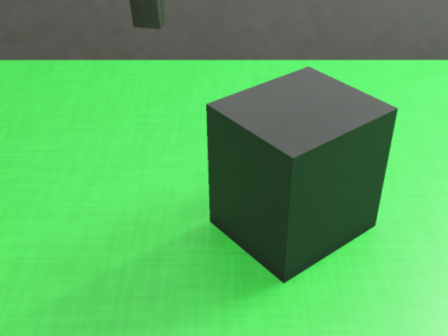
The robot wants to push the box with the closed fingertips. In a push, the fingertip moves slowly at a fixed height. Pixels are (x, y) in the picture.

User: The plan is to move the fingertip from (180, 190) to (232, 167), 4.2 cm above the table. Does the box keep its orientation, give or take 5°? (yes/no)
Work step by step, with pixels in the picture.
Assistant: In the picture, it goes mostly right.
The center of mass is at (296, 169).
The push's line passes above the center of mass.
Pushing right, above the center of mass, turns it clockwise.
Answer: no
